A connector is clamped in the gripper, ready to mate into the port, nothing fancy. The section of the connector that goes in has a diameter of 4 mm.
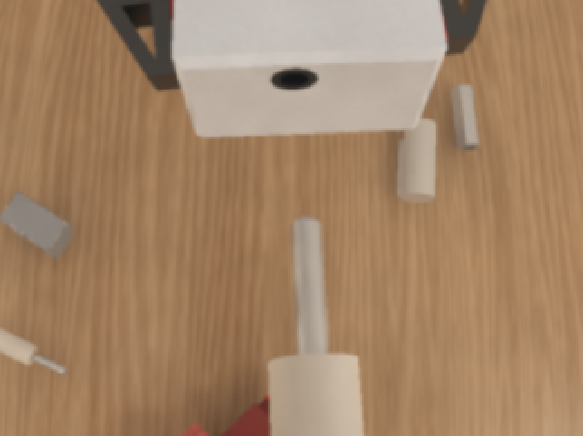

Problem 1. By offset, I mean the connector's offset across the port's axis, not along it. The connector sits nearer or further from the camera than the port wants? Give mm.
Nearer, 6.4 mm.

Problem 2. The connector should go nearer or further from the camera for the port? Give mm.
Further, 6.4 mm.

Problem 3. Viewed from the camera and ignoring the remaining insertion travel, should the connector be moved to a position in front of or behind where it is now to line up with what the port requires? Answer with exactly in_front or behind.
behind

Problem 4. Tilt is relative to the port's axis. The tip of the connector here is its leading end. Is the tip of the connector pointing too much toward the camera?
No

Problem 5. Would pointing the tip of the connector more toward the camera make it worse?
No

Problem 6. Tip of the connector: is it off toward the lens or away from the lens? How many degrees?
Away from the lens, 5°

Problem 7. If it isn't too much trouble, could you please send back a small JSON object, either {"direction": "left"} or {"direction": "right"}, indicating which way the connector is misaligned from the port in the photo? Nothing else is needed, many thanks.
{"direction": "right"}
